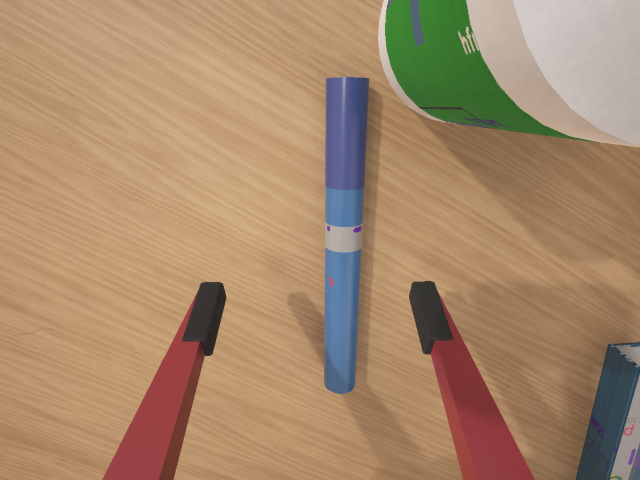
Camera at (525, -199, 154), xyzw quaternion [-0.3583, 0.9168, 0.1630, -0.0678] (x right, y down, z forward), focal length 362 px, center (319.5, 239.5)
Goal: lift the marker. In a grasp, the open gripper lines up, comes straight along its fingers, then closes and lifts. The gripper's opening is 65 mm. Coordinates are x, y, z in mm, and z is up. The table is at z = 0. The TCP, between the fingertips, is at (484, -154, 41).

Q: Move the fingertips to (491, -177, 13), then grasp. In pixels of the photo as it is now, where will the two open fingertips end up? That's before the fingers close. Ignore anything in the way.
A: (262, 211) and (423, 210)

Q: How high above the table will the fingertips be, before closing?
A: 13 mm

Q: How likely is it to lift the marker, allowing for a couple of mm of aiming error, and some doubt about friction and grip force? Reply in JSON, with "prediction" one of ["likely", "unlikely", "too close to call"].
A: {"prediction": "too close to call"}
